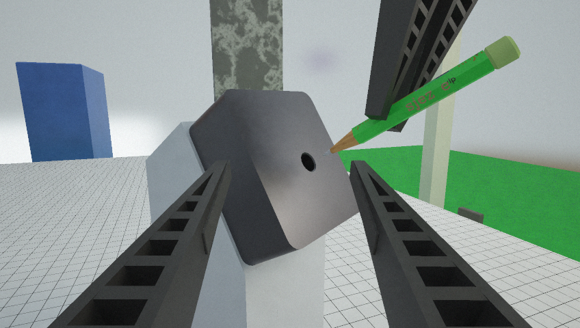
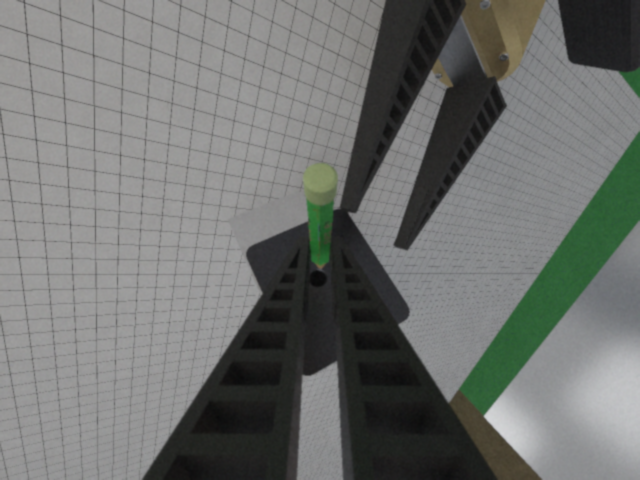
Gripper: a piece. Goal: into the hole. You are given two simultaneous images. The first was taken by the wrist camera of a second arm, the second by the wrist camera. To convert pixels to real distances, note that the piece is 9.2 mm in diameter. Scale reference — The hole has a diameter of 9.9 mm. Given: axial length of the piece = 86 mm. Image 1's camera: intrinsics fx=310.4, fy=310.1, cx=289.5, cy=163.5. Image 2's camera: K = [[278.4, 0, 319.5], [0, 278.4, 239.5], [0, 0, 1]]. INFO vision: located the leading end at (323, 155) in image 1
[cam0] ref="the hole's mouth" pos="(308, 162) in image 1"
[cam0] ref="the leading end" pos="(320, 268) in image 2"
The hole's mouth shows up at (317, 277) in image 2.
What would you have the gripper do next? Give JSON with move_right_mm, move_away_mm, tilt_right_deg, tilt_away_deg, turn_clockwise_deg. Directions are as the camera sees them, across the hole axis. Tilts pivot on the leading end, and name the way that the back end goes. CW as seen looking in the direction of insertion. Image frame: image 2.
{"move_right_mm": -0.4, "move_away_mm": -1.9, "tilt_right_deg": 3, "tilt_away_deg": 4, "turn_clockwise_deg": 0}
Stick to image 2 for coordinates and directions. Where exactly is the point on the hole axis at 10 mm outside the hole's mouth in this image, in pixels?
(318, 272)
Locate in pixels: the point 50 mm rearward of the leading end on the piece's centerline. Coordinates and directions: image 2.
(320, 231)
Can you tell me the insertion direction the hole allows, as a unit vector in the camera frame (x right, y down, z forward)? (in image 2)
[-0.07, 0.42, 0.90]
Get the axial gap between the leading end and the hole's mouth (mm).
10.8 mm
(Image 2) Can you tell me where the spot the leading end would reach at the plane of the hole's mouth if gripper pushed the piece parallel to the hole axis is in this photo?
(319, 274)
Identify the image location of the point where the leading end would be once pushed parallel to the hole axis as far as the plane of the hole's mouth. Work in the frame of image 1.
(308, 164)
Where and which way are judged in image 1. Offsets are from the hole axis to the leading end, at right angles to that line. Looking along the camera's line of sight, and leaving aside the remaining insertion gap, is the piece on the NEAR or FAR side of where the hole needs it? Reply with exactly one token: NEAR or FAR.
NEAR
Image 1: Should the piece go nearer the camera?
No
